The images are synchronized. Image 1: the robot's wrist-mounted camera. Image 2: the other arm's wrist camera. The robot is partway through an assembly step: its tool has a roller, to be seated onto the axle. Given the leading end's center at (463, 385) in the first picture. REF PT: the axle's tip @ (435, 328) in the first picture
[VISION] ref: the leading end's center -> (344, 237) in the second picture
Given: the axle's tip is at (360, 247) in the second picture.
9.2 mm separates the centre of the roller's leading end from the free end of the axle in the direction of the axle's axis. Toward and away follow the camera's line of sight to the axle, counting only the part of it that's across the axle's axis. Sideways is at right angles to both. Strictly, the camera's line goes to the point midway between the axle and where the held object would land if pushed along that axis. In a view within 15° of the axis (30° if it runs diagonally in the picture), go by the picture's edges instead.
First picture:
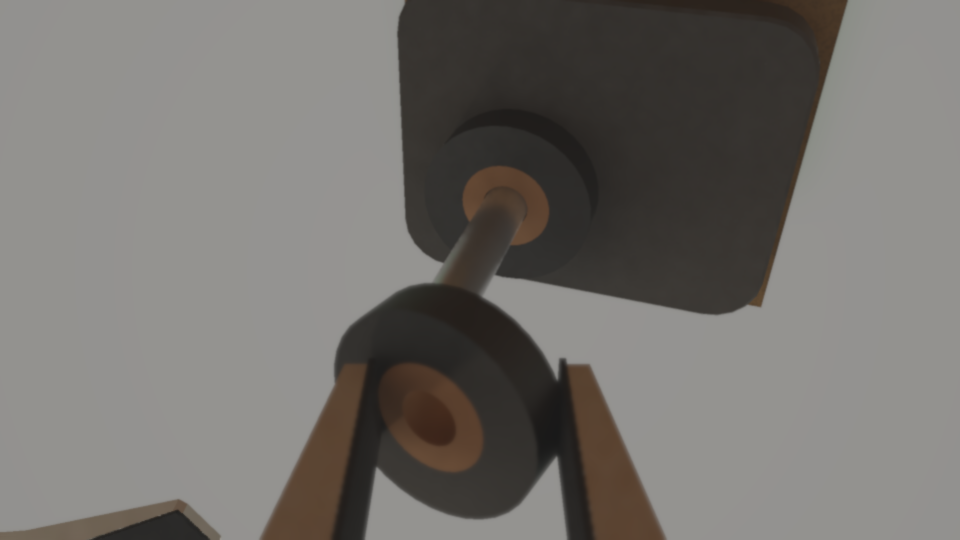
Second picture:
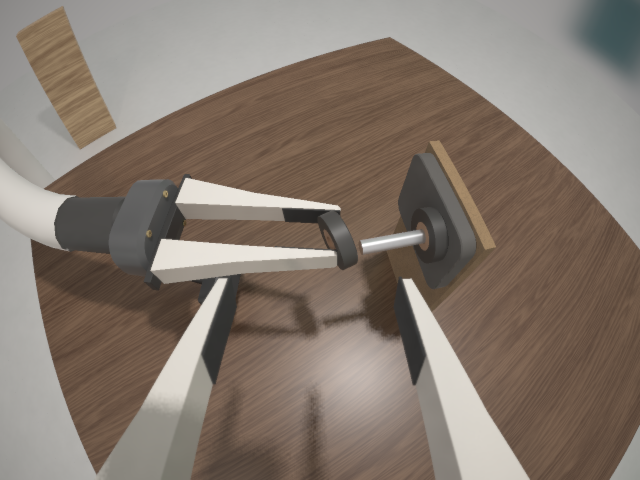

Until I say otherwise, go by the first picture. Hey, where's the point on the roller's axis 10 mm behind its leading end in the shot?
(429, 418)
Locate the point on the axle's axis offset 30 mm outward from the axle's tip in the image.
(364, 452)
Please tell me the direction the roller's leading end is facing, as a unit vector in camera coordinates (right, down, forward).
[0.52, -0.41, 0.76]
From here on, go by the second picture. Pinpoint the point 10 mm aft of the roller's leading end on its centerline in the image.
(330, 243)
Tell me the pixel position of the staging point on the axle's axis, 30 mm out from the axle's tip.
(315, 255)
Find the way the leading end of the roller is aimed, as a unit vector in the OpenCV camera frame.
[0.90, -0.41, 0.16]
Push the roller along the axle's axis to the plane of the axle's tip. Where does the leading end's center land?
(358, 234)
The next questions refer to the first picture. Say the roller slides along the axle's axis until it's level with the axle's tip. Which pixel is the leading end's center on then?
(479, 350)
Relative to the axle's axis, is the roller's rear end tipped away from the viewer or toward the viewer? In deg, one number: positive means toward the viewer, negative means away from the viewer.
0
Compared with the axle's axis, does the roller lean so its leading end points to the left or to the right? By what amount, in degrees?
15° right
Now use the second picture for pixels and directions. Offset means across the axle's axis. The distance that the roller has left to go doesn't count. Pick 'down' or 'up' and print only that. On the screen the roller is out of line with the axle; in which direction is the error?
up
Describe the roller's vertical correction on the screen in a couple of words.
Move it down
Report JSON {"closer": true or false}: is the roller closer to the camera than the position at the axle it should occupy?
{"closer": false}
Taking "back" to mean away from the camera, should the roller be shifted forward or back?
forward
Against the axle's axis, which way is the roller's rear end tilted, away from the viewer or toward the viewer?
Toward
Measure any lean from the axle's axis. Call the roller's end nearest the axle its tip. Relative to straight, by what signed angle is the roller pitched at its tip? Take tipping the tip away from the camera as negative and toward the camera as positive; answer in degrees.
-2°
